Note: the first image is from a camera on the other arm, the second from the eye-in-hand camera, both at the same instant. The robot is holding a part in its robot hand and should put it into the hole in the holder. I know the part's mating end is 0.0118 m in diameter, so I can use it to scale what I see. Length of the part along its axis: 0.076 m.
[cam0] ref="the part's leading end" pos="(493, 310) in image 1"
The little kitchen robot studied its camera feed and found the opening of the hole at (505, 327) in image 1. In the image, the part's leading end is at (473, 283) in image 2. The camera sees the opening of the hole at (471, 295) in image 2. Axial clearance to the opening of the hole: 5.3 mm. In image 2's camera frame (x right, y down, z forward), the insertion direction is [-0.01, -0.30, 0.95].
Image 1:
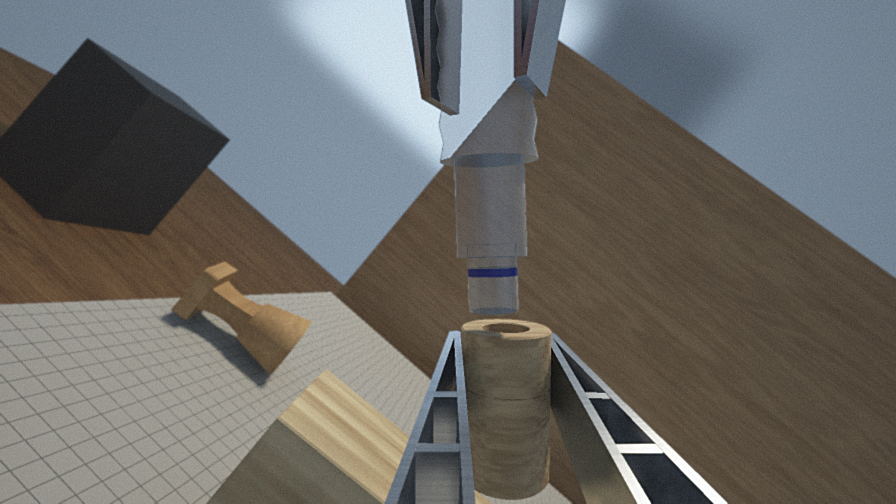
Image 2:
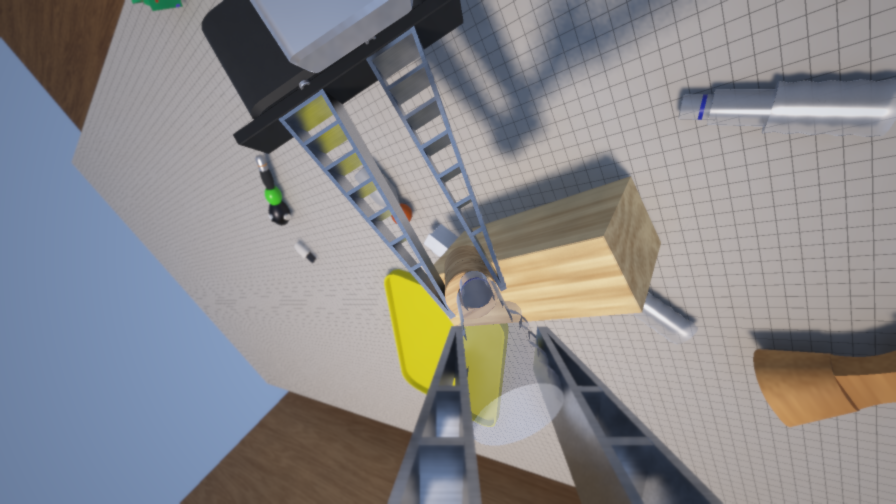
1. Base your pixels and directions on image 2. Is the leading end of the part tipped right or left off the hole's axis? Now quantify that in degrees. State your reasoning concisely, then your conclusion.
Leading end at (473, 283)
50 mm back along its center line: (495, 349)
If it were straight, that would be at (487, 351)
The difference has a component of 8.3 px right
At about 3.57 px/mm, that's 8.3 / 3.57 = 2.3 mm
Its tail end leans asin(2.3 / 50) = 3° that way, so its leading end points left
Answer: left, 3°
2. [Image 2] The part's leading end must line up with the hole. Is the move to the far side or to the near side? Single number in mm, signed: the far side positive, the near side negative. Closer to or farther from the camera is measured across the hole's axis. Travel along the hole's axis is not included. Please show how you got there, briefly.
Image 2: leading end at (473, 283), hole at (471, 295)
Image 1: leading end at (493, 310), hole at (505, 327)
Let g be the gap along the axis, d the offset away from image 2's camera, and s the offset to the right in image 2
s ≈ 1.6 mm
In image 2 it looks -4.4 mm out along the axis: 0.41 g + 0.91 d - 0.01 s = -4.4
In image 1 it looks 3.8 mm out along the axis: 0.98 g + 0.2 d + 0.04 s = 3.8
Solving: g = 5.3 mm, d = -7.2 mm
Answer: 7.2
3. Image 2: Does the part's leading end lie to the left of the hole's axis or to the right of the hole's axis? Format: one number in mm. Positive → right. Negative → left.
1.6
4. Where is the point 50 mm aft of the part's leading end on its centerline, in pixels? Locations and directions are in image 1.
(486, 101)
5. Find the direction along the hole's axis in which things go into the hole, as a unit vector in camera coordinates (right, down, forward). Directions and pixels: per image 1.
[-0.01, 1.00, 0.01]
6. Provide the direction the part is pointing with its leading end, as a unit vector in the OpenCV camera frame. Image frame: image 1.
[0.03, 1.00, 0.00]
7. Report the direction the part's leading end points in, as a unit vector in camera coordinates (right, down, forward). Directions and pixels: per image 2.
[-0.06, -0.29, 0.96]
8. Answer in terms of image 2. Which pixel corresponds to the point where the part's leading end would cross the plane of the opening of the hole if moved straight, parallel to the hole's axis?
(472, 279)
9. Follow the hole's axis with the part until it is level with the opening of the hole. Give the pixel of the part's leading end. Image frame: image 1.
(493, 332)
